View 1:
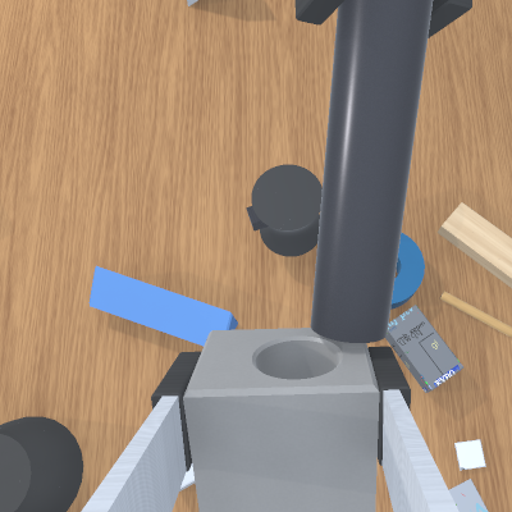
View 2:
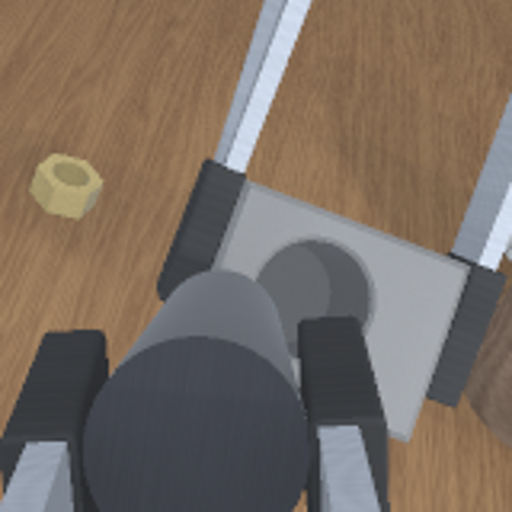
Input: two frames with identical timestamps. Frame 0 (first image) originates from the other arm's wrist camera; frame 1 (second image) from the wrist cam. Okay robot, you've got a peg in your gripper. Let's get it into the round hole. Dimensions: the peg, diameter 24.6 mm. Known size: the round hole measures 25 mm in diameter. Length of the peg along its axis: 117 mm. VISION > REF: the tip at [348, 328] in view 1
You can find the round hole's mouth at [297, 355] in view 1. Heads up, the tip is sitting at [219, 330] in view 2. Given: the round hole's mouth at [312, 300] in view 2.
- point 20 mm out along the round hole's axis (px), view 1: [294, 293]
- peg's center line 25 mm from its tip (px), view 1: [357, 251]
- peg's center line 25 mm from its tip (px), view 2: [217, 345]
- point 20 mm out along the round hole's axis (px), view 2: [331, 305]
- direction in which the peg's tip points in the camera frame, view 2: [-0.03, 0.00, 1.00]
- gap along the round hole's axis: 3 mm
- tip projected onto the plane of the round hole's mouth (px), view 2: [218, 329]
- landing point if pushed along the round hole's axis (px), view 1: [348, 336]
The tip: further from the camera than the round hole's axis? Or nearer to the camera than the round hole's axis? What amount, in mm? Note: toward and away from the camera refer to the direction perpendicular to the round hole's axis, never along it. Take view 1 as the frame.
13 mm further
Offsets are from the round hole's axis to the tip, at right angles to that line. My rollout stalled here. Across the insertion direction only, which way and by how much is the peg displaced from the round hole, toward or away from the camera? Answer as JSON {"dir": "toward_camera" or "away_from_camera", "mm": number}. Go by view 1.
{"dir": "away_from_camera", "mm": 13}
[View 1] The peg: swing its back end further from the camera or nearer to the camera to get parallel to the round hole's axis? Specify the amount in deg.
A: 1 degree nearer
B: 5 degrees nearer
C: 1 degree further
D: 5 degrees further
B
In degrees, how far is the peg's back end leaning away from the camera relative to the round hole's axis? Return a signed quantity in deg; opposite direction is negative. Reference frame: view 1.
5
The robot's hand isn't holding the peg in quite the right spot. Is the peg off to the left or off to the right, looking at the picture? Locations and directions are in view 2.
It's off to the left.
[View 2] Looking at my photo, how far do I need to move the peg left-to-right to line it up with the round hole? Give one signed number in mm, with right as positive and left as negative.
+20 mm
